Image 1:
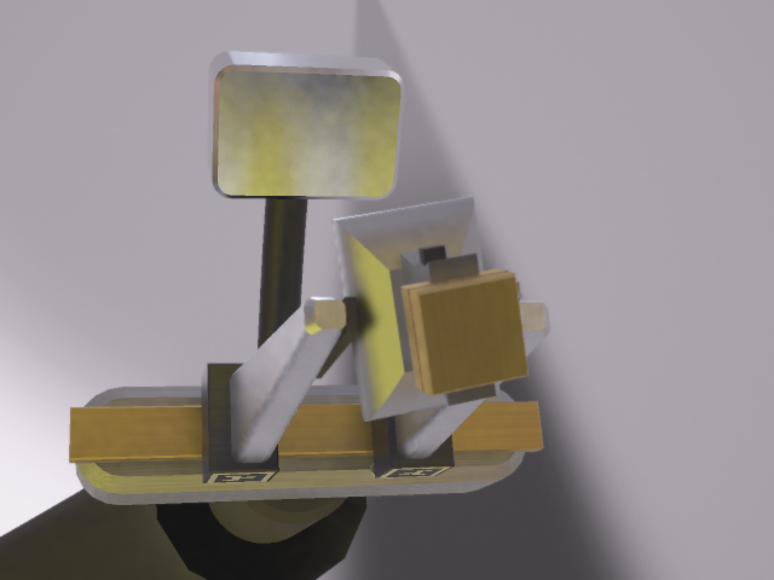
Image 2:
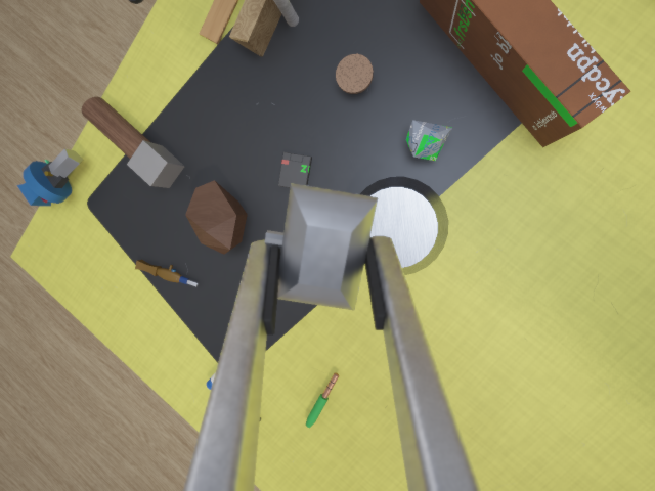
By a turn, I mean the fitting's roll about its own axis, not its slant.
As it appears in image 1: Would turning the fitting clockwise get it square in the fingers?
Yes
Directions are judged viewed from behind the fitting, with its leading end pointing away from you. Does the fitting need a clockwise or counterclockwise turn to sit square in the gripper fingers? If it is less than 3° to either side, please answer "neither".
Counterclockwise
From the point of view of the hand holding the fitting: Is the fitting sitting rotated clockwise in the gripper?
Yes
